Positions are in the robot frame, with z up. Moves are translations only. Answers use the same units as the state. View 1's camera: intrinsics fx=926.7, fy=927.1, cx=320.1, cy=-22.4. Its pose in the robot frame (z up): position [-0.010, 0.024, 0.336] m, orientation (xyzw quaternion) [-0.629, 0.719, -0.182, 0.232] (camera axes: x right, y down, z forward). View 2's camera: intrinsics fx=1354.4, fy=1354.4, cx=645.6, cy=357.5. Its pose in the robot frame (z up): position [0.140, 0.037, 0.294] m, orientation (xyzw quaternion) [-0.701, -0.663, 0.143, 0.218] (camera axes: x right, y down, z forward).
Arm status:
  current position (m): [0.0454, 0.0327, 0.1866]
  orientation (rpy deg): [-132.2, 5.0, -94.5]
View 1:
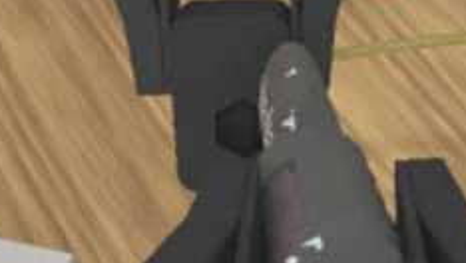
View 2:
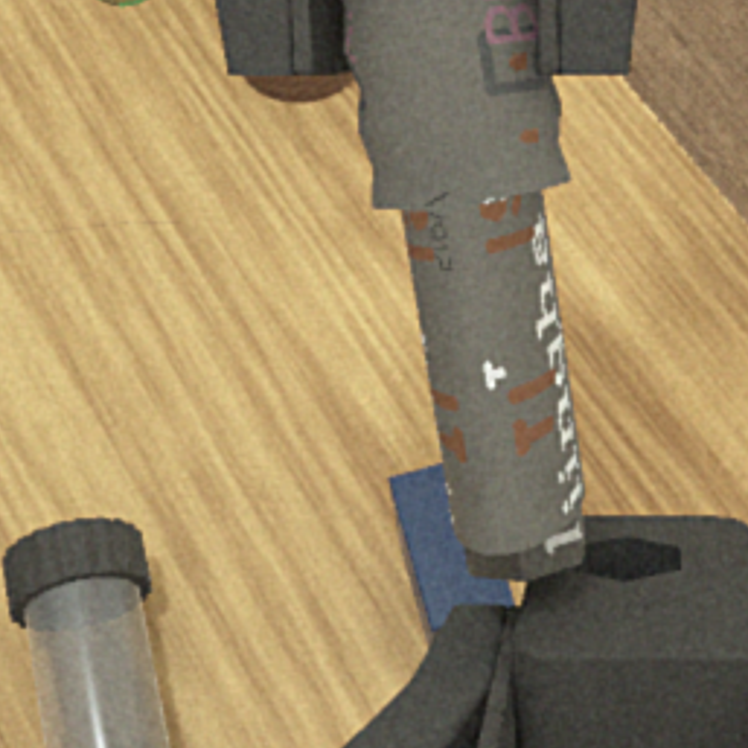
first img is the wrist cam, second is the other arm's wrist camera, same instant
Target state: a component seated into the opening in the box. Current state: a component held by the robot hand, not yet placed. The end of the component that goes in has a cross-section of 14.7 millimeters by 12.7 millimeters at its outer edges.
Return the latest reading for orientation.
[-132.2, 5.0, -94.5]
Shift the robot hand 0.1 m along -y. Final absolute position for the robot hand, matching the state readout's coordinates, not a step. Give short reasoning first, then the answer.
Now at [0.0454, 0.0327, 0.1866]
Move by [0.0000, -0.1000, 0.0000]
x: 0.0454 + 0.0000 = 0.0454
y: 0.0327 - 0.1000 = -0.0673
z: 0.1866 + 0.0000 = 0.1866
Answer: [0.0454, -0.0673, 0.1866]
